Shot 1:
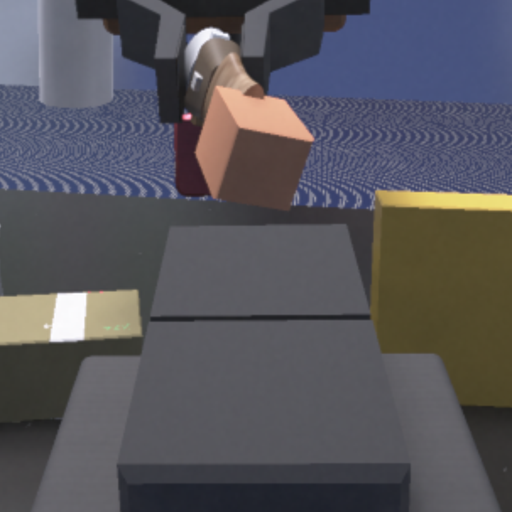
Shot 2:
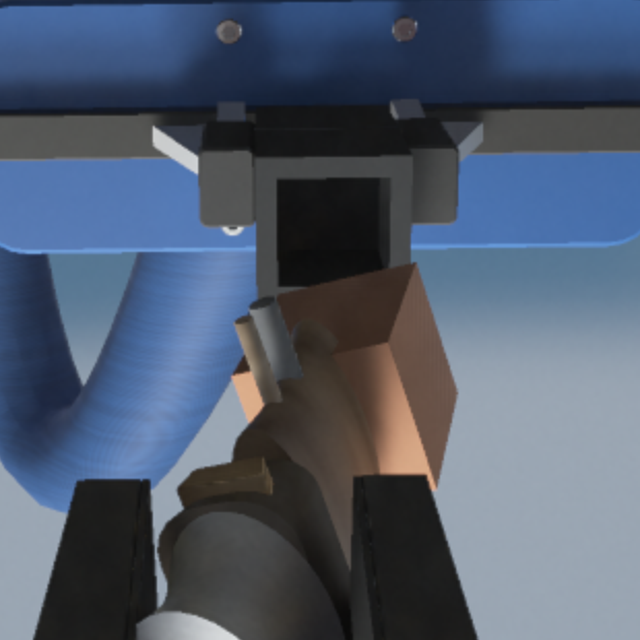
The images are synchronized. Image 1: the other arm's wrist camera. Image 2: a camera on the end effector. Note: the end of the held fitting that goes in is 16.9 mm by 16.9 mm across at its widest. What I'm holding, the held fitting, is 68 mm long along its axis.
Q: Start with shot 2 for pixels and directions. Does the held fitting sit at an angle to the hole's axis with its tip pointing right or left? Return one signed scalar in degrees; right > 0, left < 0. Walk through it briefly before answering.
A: Tip at [369, 340]
50 mm back along its center line: [273, 590]
If it were straight, that would be at [417, 559]
The difference has a component of 149.0 px left
At about 12.11 px/mm, that's 149.0 / 12.11 = 12.3 mm
Its rear end leans asin(12.3 / 50) = 14° that way, so its tip points right
So: 14
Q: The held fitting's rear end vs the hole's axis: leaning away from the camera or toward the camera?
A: Away
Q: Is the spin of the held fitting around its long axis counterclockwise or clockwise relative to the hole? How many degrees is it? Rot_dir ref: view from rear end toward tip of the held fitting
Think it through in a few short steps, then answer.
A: Across its tip, its midline runs from [305, 353] to [434, 326]
Matched to the hole, that would run from [302, 334] to [437, 345]
So it's rolled about 18° counterclockwise
So: Counterclockwise, 18°
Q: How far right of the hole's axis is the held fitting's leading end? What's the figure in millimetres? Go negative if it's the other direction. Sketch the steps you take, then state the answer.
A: Tip at [369, 340], hole at [333, 233]
Gap along the axis ≈ 48.3 mm
Pushed straight in, it lands at [344, 227]
Its miss has a component of 11.7 px right
Scale that way ≈ 6.56 px/mm
Offset = 11.7 / 6.56 = 1.8 mm
So: 1.8
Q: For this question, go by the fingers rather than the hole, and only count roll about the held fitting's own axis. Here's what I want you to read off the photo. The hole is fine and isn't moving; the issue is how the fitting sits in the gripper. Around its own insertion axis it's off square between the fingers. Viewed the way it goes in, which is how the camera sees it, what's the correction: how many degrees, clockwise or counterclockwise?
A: 19 degrees clockwise
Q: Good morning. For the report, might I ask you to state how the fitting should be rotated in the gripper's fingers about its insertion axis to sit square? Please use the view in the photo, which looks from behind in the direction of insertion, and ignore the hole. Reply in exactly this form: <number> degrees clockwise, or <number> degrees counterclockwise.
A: 19 degrees clockwise
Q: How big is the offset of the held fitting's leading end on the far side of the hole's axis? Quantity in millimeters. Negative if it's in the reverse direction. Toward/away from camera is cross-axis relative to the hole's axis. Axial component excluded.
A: -0.5
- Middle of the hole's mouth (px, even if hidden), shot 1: [259, 303]
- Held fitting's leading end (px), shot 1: [264, 170]
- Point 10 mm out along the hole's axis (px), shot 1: [258, 265]
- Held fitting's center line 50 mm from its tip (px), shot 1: [216, 85]
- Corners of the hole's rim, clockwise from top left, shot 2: [276, 178], [391, 177], [389, 286], [277, 287]
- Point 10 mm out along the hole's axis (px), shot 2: [337, 252]
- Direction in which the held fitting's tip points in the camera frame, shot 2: [0.24, -0.36, 0.90]
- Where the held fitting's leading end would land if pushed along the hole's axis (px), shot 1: [271, 308]
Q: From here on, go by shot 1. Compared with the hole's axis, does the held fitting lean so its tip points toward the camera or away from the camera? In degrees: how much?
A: Away, 5°
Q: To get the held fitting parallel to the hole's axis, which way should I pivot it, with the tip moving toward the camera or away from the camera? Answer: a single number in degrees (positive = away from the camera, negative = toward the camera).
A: -5
